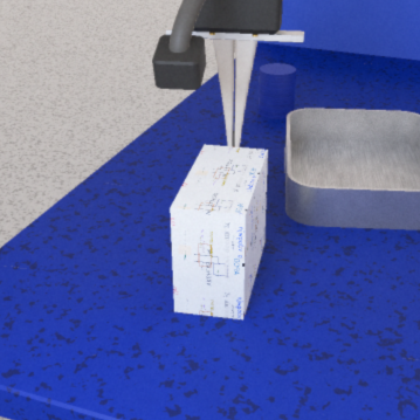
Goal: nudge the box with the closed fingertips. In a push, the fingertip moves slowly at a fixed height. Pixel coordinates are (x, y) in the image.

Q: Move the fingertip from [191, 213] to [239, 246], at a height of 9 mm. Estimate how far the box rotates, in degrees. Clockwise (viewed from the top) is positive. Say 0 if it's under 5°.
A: 15
